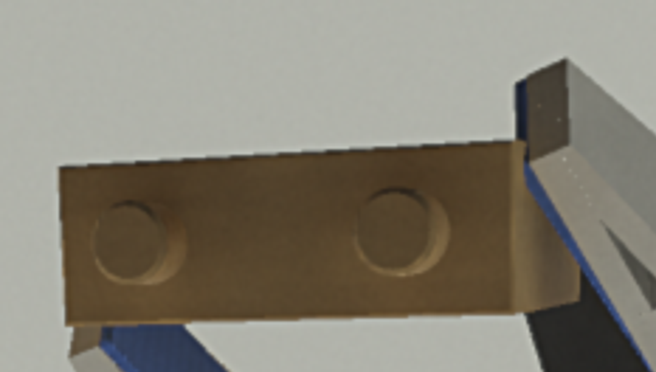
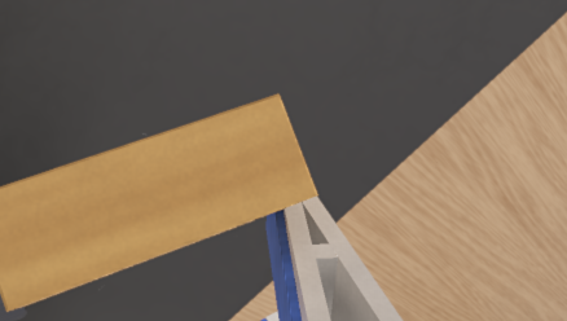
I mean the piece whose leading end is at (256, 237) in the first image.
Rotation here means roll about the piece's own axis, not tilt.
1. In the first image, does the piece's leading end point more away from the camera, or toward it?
toward
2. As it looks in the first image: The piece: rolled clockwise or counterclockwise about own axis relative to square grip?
clockwise
